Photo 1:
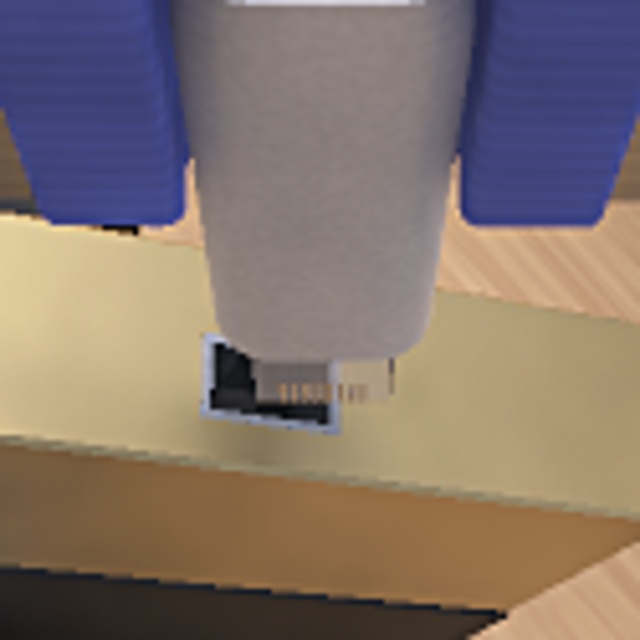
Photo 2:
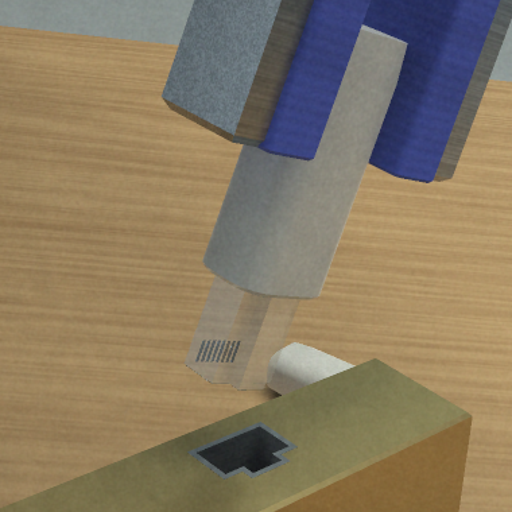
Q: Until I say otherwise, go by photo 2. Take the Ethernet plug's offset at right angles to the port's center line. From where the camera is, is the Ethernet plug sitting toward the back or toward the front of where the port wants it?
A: back
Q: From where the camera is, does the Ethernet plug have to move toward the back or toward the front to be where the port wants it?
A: front
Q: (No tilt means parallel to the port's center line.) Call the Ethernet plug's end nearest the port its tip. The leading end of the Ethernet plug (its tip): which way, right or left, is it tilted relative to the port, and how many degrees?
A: Left, 15°
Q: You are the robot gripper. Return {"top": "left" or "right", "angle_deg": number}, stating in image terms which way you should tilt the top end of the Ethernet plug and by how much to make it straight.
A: {"top": "left", "angle_deg": 15}
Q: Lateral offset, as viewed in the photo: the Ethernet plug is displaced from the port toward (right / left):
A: Left
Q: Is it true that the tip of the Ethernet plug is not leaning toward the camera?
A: No
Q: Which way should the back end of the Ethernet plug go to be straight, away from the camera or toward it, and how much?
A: Toward the camera, 11 degrees.
